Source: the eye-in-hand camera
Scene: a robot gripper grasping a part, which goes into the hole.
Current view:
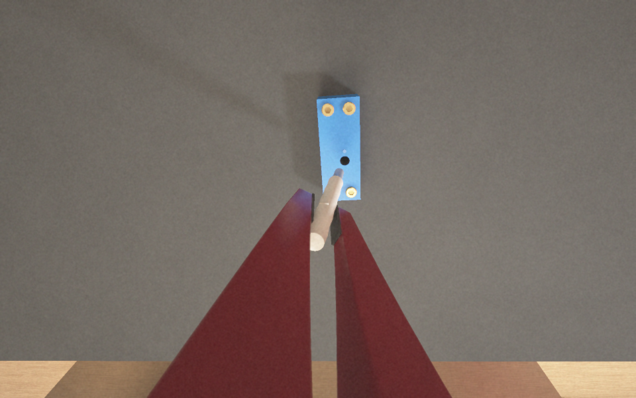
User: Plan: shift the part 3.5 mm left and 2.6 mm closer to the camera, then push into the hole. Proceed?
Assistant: Not yet. That move goes the wrong way. Tilt the part's rear end 8 degrees right, pivoting on its tip. Move the part 3.5 mm right and 2.6 mm closer to the camera. Then guide it straight in.
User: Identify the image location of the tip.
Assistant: (339, 172)
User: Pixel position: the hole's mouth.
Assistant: (344, 160)
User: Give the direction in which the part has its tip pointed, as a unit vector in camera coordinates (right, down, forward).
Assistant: [0.19, -0.41, 0.89]
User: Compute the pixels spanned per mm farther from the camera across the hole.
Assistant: 1.7
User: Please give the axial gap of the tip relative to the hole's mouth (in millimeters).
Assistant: 11.3 mm
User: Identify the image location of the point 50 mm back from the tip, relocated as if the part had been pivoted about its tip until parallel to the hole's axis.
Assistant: (341, 217)
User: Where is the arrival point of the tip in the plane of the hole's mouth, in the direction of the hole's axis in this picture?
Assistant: (338, 165)
